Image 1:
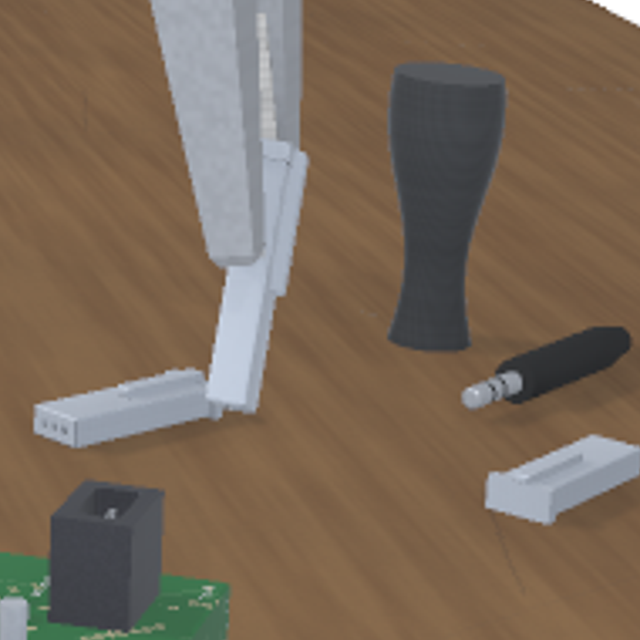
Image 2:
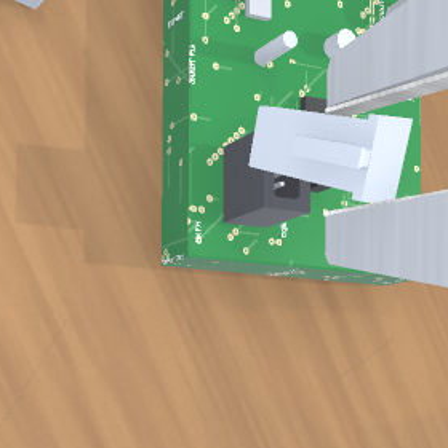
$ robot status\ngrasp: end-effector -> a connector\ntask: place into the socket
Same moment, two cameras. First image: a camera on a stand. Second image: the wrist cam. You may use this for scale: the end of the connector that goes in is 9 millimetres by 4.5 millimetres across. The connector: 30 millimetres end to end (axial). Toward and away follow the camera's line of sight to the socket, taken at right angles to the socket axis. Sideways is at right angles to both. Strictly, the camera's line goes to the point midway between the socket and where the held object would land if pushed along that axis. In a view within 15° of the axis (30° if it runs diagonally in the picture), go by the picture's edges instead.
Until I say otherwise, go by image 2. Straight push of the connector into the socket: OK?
No. Tilt the connector's back end 18° toward the top of the picture and 12° further from the camera, pivoting on its tip. Turn it 2° clockwise, as seen from its back end. Move the connector 6.1 mm toward the bottom of the picture and 12.1 mm further from the camera. Then push it straight in.
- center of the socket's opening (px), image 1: (108, 502)
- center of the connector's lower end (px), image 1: (230, 407)
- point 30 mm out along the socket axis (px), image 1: (117, 246)
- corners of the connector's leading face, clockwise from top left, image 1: (204, 399), (244, 406), (256, 414), (217, 407)
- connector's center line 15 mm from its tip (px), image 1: (253, 275)
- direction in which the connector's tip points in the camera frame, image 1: [-0.17, 0.99, 0.01]
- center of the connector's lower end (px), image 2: (265, 137)
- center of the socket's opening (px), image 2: (287, 169)
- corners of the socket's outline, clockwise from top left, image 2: (274, 139), (300, 143), (300, 199), (274, 196)
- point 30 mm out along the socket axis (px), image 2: (415, 116)
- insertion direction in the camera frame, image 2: [-0.38, 0.03, 0.92]
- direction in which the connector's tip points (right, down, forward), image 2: [-0.32, -0.34, 0.88]
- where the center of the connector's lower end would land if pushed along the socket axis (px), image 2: (218, 160)
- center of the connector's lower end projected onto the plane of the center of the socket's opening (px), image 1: (225, 518)

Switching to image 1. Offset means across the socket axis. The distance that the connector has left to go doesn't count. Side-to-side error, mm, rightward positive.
13.2 mm

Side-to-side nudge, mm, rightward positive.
-13.2 mm
